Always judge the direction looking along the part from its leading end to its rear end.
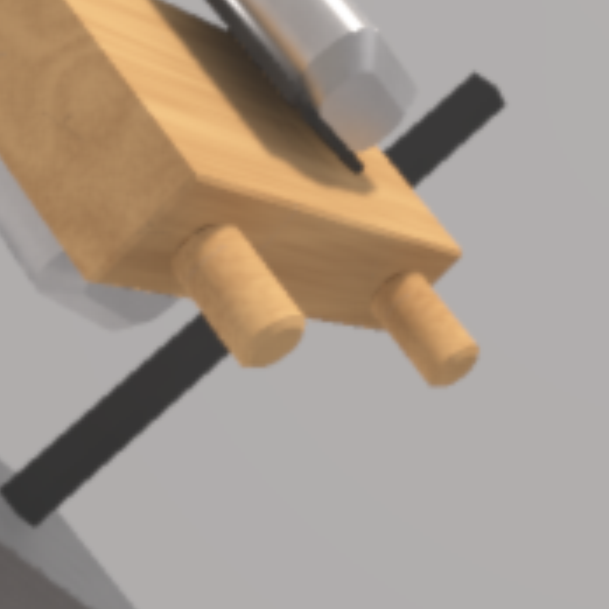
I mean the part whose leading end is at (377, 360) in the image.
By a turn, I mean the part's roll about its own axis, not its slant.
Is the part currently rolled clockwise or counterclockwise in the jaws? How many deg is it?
counterclockwise, 14°

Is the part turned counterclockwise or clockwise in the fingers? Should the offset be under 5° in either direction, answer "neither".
counterclockwise
